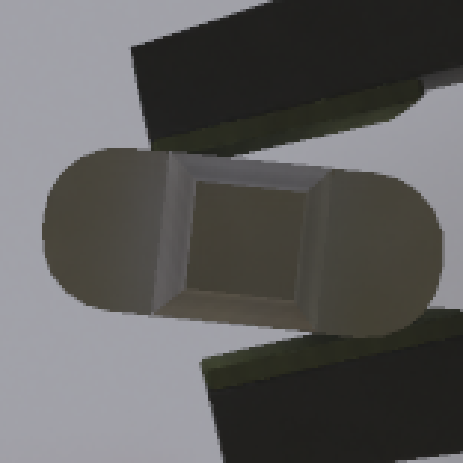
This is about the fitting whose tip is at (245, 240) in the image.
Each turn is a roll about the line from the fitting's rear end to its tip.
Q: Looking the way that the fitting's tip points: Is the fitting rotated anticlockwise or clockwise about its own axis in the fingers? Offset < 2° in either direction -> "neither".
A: Anticlockwise
